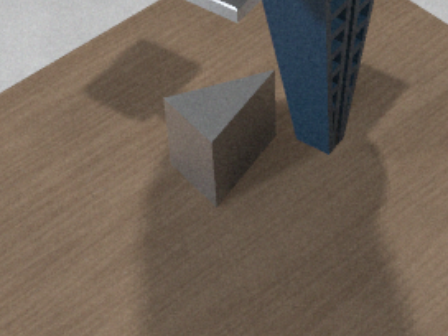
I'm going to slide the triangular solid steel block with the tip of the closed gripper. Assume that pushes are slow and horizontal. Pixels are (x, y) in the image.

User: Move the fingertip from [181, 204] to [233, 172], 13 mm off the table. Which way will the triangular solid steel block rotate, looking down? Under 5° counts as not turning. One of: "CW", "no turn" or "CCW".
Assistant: CCW
